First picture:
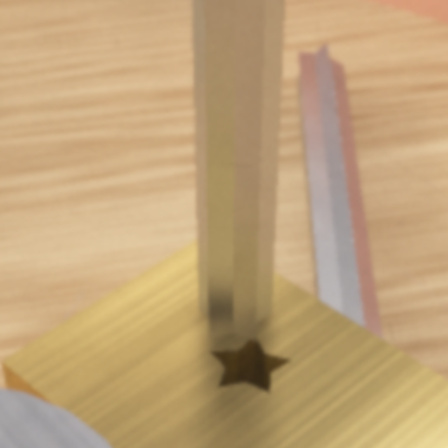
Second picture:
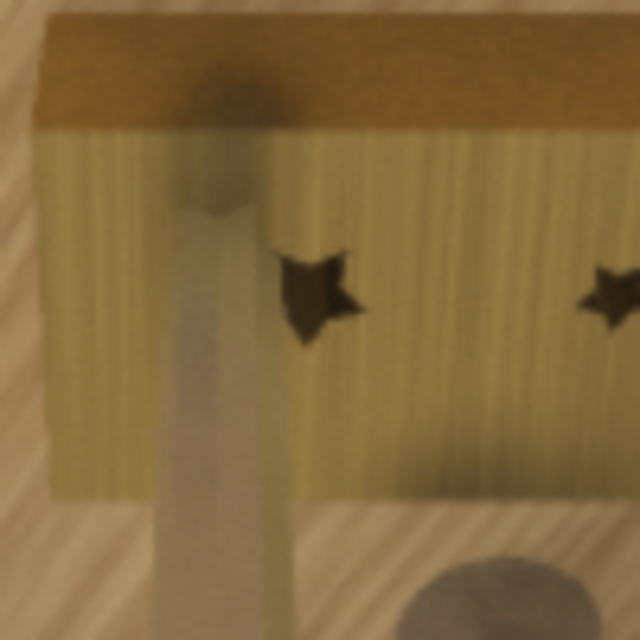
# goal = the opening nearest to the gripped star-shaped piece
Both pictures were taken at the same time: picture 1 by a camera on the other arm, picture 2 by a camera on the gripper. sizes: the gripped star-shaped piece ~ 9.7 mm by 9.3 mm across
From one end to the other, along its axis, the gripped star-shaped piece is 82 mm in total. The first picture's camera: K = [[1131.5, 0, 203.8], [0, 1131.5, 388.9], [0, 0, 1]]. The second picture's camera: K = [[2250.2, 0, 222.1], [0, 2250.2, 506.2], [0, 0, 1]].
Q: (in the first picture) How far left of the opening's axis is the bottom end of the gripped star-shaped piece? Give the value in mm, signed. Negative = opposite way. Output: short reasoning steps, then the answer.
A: Tip at (234, 318), opening at (249, 365)
Gap along the axis ≈ 0.2 mm
Pushed straight in, it lands at (234, 319)
Its miss has a component of 15.5 px left
Scale that way ≈ 7.83 px/mm
Offset = 15.5 / 7.83 = 2.0 mm
So: 2.0
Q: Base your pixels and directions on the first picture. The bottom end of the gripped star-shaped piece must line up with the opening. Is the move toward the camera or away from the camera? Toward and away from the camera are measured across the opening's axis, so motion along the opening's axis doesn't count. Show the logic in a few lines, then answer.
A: The first picture: tip at (234, 318), opening at (249, 365)
The second picture: tip at (221, 247), opening at (307, 295)
Let g be the gap along the axis, d the offset away from the first picture's camera, and s the offset to the right in the first picture
s ≈ -2.0 mm
In the first picture it looks 6.1 mm out along the axis: 0.71 g + 0.71 d + 0.01 s = 6.1
In the second picture it looks -4.4 mm out along the axis: 0.52 g - 0.66 d - 0.54 s = -4.4
Solving: g = 0.2 mm, d = 8.4 mm
So: Toward
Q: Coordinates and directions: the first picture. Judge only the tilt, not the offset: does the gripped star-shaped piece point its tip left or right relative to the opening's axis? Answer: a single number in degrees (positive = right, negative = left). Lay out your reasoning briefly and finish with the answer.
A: Tip at (234, 318)
30 mm back along its center line: (236, 119)
If it were straight, that would be at (236, 119)
The difference has a component of 0.0 px left
At about 9.0 px/mm, that's 0.0 / 9.0 = 0.0 mm
Its tail end leans asin(0.0 / 30) = 0° that way
So: 0
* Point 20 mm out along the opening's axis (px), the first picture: (252, 239)
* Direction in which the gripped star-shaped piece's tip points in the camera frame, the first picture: [0.01, 0.69, 0.72]
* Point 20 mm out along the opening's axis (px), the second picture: (315, 430)
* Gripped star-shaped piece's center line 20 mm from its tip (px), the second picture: (221, 379)
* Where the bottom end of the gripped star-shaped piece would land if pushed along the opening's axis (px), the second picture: (221, 246)
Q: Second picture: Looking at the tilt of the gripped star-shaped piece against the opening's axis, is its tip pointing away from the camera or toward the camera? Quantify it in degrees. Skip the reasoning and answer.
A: 0°
